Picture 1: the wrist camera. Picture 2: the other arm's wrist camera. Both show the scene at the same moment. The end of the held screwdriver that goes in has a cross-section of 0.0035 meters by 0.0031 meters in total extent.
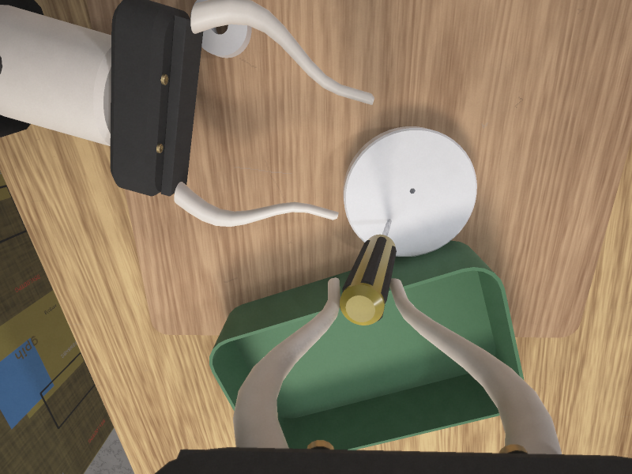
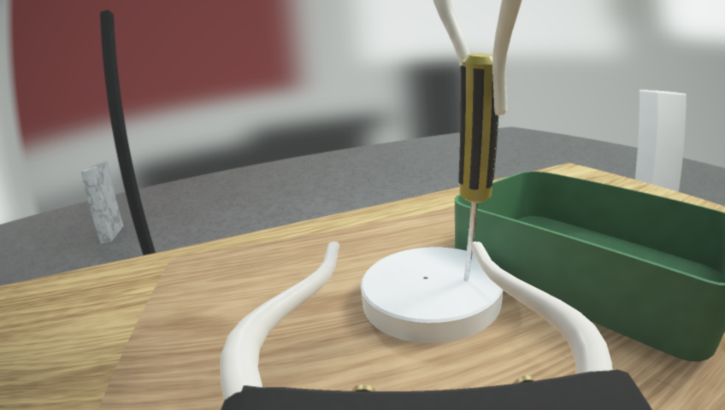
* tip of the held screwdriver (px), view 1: [389, 221]
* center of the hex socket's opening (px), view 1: [412, 190]
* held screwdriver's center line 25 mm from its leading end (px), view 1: [386, 230]
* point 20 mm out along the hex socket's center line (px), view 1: [419, 198]
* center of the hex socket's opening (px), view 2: [425, 277]
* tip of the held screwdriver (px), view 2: [466, 279]
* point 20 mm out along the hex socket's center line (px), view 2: [424, 250]
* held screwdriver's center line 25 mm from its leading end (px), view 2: [470, 249]
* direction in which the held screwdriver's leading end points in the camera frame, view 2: [0.09, 0.84, 0.53]
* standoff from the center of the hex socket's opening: 0.5 mm
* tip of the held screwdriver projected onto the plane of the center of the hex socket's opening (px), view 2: [466, 280]
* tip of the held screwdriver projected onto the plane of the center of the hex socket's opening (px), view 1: [389, 221]

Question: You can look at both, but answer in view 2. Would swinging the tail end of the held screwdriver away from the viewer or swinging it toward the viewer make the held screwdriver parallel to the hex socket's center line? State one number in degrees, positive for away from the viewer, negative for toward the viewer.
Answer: 13

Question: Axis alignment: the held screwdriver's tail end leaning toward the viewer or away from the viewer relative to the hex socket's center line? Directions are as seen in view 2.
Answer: toward

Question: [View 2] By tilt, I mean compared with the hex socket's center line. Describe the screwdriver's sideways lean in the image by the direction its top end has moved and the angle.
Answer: Right, 3°

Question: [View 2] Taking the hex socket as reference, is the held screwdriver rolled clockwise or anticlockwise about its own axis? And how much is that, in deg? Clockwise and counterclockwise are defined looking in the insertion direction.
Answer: Hard to tell from this view: somewhere between 39° clockwise and 9° anticlockwise. A closer look or another angle would help.

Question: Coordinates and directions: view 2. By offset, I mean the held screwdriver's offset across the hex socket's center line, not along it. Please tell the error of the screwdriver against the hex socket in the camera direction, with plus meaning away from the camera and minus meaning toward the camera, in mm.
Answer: -3.6 mm

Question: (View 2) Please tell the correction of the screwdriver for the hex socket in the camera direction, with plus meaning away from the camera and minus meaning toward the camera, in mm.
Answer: +3.6 mm

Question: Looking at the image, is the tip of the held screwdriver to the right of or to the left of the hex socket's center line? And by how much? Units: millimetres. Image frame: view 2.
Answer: 26.2 mm right
